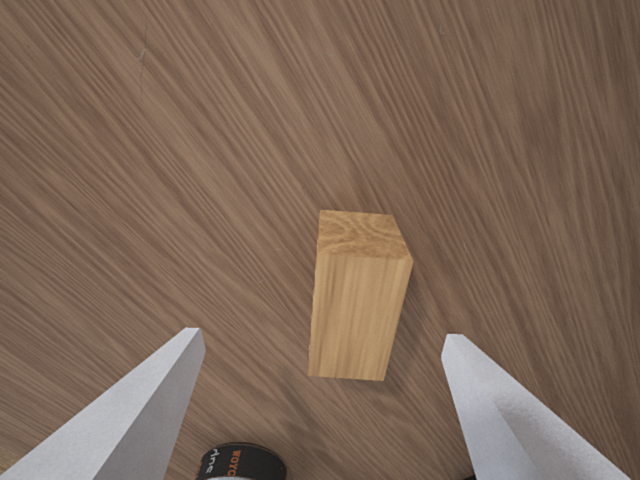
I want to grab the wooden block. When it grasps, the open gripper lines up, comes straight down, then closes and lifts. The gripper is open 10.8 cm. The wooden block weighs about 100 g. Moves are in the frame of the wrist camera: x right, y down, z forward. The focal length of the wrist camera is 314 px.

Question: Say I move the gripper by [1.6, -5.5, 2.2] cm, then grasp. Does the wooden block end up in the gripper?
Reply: Yes
